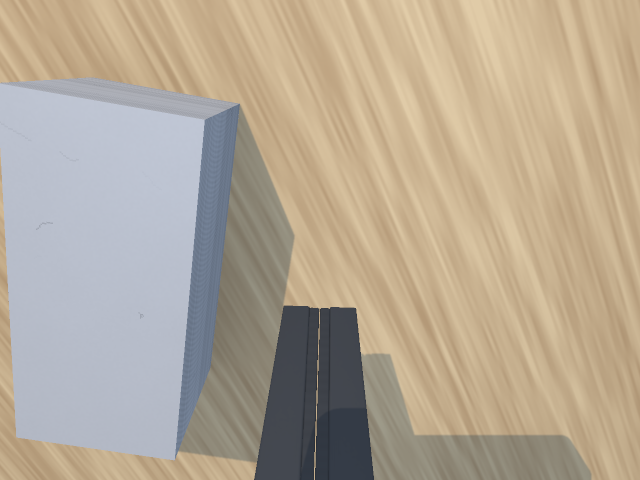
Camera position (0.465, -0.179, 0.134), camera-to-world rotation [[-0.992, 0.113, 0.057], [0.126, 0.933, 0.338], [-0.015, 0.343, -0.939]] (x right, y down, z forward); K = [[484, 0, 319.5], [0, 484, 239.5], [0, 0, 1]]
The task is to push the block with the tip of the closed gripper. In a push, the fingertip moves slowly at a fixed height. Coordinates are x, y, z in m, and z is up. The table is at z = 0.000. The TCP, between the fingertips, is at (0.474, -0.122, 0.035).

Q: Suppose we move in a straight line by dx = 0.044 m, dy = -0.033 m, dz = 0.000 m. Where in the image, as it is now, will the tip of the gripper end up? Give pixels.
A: (98, 213)

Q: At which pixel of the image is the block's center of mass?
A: (132, 263)

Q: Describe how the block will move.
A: It slides, and turns counterclockwise by about 30° (seen from above).
